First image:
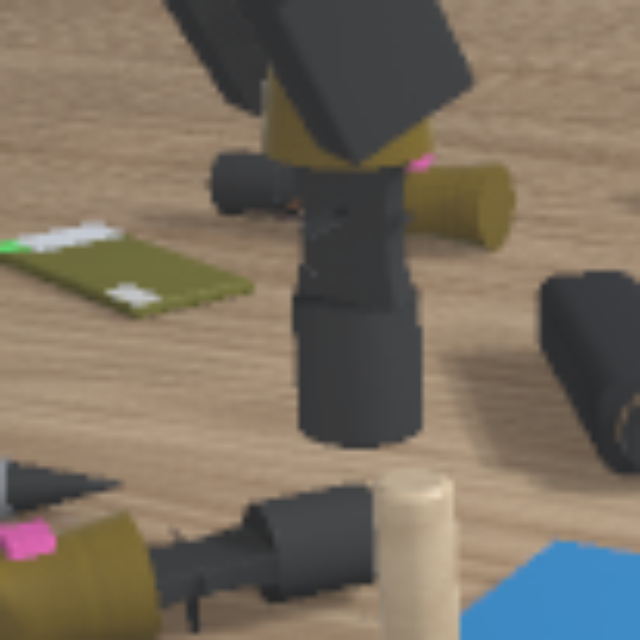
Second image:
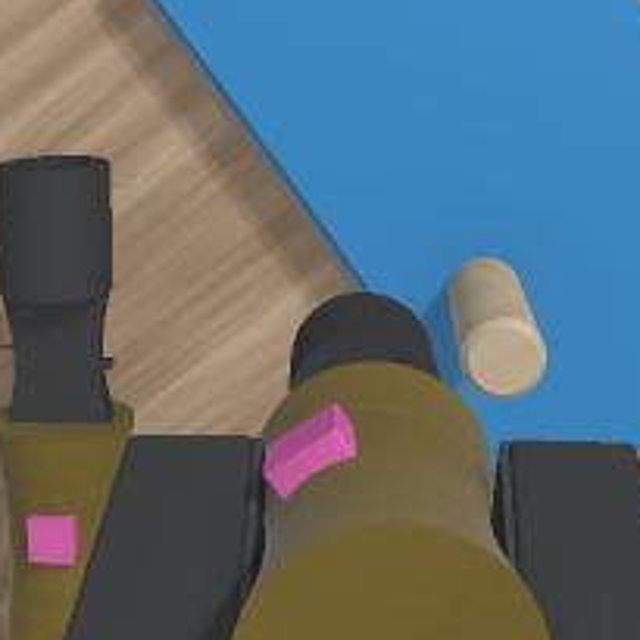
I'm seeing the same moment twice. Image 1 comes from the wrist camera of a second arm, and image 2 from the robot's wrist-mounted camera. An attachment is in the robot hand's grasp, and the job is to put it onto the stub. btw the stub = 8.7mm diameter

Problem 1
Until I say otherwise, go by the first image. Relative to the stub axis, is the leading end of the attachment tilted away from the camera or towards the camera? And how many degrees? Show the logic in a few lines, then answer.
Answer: If it were straight, the attachment would be seen about 70° from end-on
It's seen about 68° from end-on
Its tail end leans 70 - 68 = 2° towards the camera, so its leading end points away from the camera
Answer: Away, 2 deg
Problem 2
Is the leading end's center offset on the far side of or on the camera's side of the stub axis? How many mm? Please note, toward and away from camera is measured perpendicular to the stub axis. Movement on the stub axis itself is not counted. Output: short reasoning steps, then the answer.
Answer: The first image: leading end at (361, 426), stub at (412, 480)
The second image: leading end at (361, 359), stub at (503, 361)
Let g be the gap along the axis, d the offset away from the first image's camera, and s the offset to the right in the first image
s ≈ -5.1 mm
In the first image it looks 6.3 mm out along the axis: 0.93 g + 0.36 d = 6.3
In the second image it looks -13.4 mm across the axis (right is positive): -0.76 d + 0.65 s = -13.4
Solving: g = 1.6 mm, d = 13.3 mm
Answer: Far side, 13.3 mm
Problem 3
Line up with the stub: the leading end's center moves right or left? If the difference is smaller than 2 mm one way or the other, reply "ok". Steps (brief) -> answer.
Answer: Leading end at (361, 426), stub at (412, 480)
Gap along the axis ≈ 1.7 mm
Pushed straight on, it lands at (362, 440)
Its miss has a component of 47.3 px left
Scale that way ≈ 9.2 px/mm
Offset = 47.3 / 9.2 = 5.1 mm
Answer: Right
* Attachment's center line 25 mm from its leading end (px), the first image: (351, 211)
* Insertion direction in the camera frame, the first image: [0.00, 0.91, 0.42]
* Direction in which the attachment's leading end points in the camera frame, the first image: [-0.03, 0.89, 0.45]
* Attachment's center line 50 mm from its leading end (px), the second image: (381, 574)
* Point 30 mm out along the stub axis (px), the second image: (532, 467)
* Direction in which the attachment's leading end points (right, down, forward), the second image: [-0.01, -0.45, 0.89]
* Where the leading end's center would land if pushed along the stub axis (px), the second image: (362, 354)
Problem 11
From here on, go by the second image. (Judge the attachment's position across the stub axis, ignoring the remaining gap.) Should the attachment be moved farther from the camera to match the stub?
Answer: Yes
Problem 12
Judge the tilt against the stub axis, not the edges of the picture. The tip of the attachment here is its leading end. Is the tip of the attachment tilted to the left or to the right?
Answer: The tip is tilted to the left.
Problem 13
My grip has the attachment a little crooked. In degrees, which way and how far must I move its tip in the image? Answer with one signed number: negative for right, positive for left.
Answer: -3°
